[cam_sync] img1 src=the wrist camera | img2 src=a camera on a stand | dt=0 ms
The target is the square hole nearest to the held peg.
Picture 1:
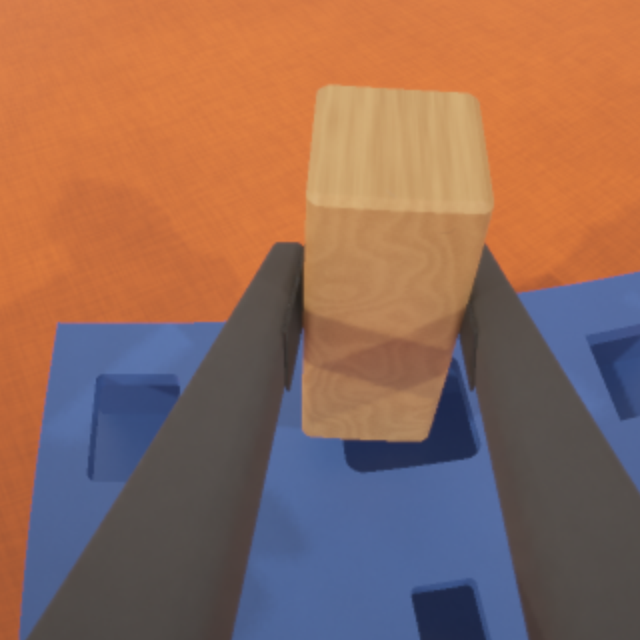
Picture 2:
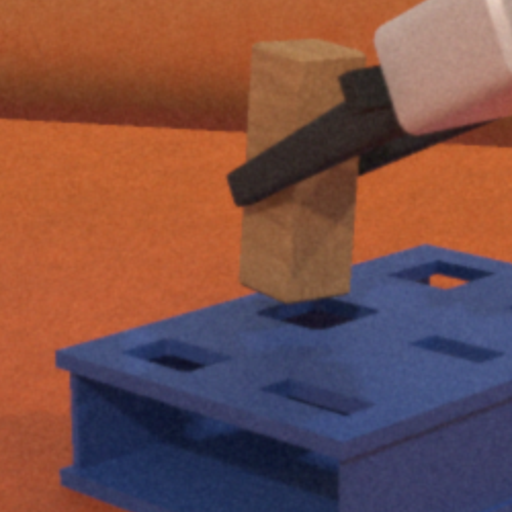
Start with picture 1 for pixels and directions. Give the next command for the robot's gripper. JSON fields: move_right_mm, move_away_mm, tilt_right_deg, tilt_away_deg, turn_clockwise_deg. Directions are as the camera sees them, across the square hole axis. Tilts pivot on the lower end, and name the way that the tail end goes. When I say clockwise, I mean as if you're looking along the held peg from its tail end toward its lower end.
{"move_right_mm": 8.7, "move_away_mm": 0.2, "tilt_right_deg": -3, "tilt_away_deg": 3, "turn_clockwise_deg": -9}

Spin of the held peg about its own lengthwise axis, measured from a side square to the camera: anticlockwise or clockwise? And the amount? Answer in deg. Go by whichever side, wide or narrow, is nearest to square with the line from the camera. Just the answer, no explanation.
anticlockwise, 6°

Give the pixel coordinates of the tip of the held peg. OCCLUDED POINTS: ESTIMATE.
(365, 389)

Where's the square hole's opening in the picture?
(405, 410)

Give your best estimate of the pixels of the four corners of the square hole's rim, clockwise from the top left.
(331, 365), (455, 351), (484, 456), (347, 474)

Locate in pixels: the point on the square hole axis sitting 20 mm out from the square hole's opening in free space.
(410, 363)

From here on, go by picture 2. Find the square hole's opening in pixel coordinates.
(317, 312)

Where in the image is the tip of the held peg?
(293, 290)

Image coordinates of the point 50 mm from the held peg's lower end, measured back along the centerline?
(304, 129)

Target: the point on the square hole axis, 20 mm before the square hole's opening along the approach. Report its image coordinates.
(316, 249)

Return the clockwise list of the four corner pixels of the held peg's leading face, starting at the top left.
(241, 284), (300, 275), (346, 295), (286, 304)

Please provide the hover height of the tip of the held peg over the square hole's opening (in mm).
8.6 mm

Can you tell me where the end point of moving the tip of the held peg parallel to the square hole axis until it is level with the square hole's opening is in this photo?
(294, 317)

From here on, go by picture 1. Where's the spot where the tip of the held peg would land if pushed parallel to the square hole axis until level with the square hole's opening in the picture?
(365, 409)

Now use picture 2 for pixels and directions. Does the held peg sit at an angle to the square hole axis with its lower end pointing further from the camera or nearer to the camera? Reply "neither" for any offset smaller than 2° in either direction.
neither

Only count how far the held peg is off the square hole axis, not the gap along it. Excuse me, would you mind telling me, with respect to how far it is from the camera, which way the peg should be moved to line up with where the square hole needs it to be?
Farther from the camera

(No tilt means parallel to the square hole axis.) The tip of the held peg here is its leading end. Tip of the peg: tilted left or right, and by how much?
Left by 4°

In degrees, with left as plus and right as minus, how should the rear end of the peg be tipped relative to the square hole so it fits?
+4°
